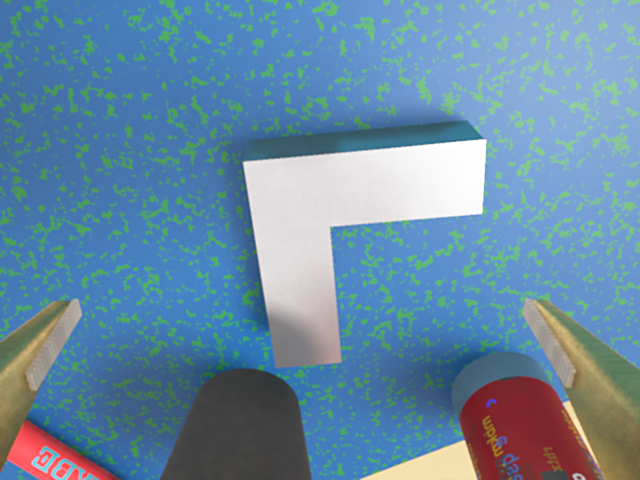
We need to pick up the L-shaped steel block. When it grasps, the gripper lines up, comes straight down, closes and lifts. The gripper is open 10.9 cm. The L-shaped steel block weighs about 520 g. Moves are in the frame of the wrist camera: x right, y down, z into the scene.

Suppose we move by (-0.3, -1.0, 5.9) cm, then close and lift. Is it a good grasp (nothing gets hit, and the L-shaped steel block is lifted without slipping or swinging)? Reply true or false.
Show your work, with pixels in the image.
Open fingertips: (143, 257) and (454, 257)
Their height above the table: 1.1 cm
Way in: clear.
The fingers overlap it by 1.0 cm from their tips.
Width at the pads: 2.4 cm
Once gripped, the pads press on it about 5° from head-on.
Weight: about 520 g
Center of mass: (334, 225), 1.7 cm horizontally from the middle of where it's gripped
The pads can hold that.
Answer: true
